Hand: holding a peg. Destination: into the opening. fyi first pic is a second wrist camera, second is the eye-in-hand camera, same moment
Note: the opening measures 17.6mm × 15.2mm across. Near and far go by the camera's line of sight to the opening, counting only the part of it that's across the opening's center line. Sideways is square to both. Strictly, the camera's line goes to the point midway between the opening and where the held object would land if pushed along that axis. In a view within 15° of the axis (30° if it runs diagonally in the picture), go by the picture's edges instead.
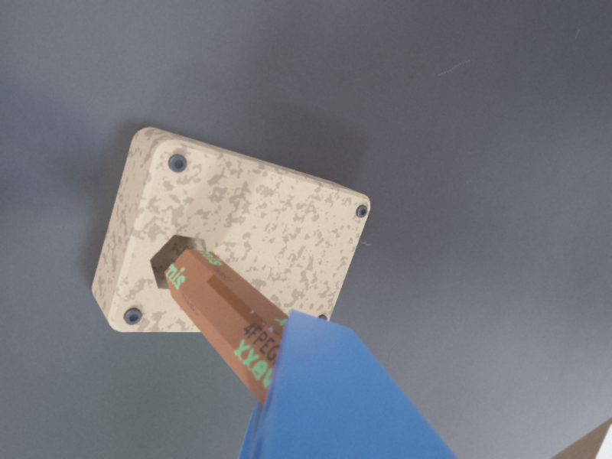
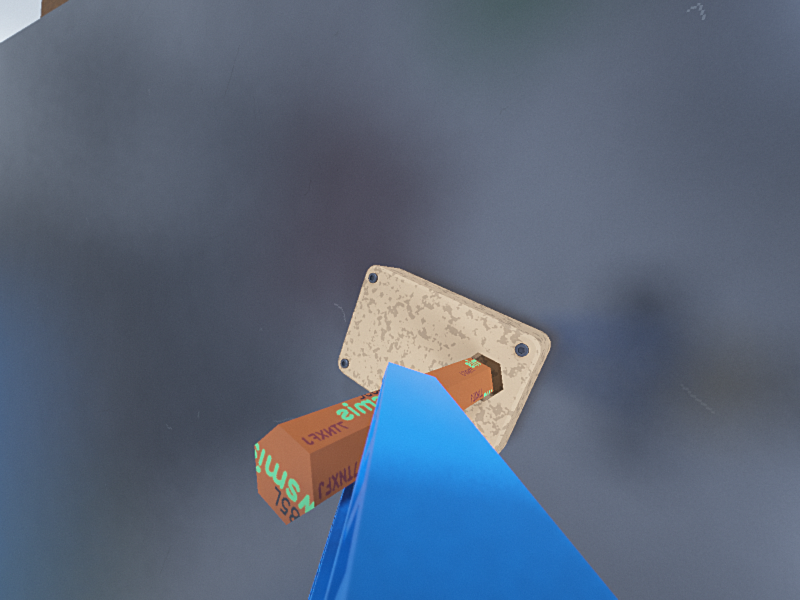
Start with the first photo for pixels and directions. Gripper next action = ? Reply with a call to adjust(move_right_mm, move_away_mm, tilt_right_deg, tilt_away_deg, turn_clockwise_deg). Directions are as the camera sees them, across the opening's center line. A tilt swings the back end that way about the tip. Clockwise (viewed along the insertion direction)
adjust(-0.1, -0.3, 0, 0, 0)

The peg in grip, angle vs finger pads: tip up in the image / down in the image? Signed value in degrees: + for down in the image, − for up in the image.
+2

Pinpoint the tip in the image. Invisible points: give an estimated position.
[192, 274]

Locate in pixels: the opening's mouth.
[181, 263]

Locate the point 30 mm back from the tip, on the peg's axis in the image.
[250, 332]

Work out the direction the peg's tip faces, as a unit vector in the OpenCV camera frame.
[-0.58, -0.33, 0.74]

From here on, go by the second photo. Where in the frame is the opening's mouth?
[480, 376]

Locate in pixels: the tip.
[473, 379]

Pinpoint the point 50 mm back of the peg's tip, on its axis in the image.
[389, 421]

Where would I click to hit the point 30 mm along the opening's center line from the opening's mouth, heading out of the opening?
[443, 395]

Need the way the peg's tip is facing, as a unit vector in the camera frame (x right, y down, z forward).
[0.54, 0.00, 0.84]

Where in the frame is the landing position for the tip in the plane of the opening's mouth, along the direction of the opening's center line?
[480, 376]

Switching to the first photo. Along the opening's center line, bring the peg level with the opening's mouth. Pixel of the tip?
[182, 264]
